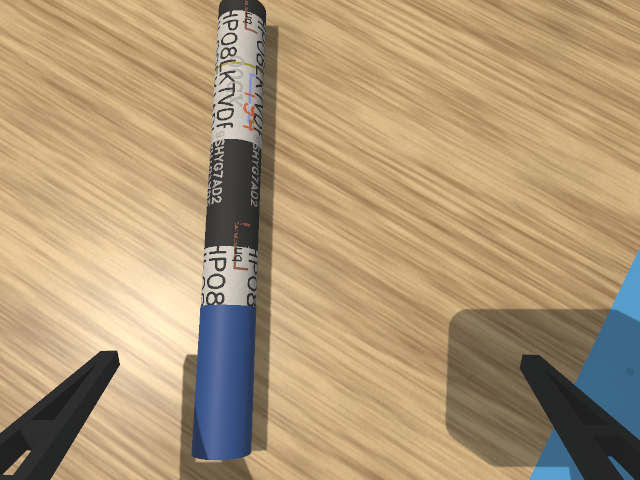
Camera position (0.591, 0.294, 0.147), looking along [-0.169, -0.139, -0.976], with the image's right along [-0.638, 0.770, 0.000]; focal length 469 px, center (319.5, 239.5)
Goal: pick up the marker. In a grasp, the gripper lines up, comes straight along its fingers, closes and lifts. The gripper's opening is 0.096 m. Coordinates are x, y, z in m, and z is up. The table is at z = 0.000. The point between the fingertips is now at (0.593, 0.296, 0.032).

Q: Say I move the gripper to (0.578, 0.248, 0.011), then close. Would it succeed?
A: Yes.
